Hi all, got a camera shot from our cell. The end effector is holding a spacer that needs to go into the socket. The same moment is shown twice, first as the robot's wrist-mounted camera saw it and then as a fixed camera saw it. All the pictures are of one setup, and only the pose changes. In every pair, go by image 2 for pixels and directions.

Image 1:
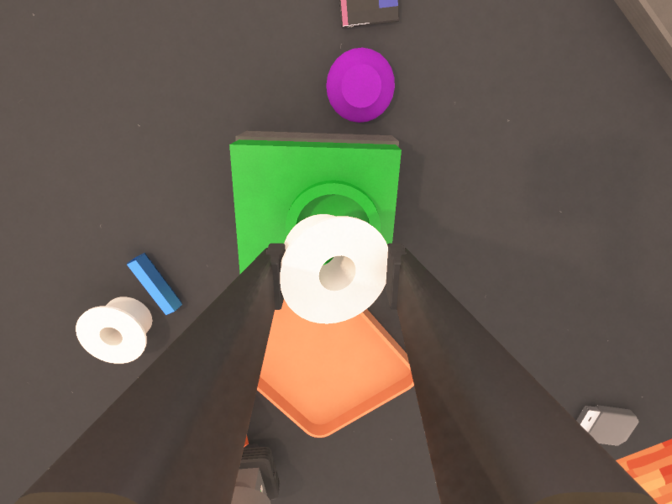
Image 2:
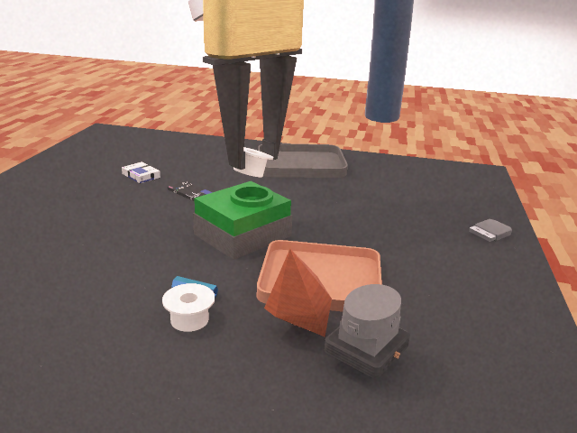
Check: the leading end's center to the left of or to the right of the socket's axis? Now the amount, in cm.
Left, 0.45 cm
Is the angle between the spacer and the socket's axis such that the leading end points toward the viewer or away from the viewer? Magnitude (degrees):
Toward, 13°
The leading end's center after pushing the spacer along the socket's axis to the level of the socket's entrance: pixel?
(247, 194)
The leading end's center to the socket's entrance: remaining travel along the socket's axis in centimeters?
2.77 cm

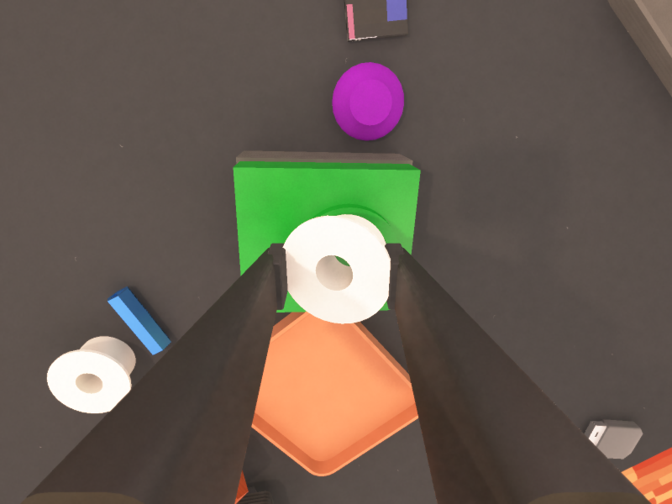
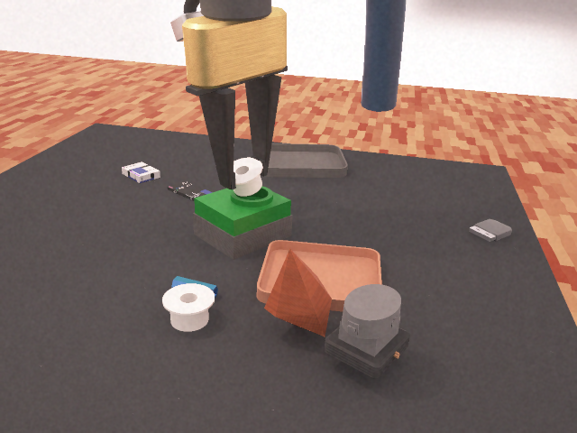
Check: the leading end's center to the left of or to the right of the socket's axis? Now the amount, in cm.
Left, 0.45 cm
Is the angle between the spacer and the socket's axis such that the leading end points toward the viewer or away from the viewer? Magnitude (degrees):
Away, 15°
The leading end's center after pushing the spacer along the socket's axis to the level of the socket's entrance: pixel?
(247, 191)
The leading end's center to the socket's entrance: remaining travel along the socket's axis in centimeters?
0.67 cm
